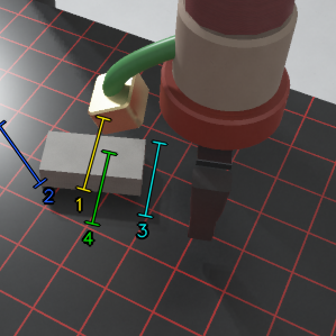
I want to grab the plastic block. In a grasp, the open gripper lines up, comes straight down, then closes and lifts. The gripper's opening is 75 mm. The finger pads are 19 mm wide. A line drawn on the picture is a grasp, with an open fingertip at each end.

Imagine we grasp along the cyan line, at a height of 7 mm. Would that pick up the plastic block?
No
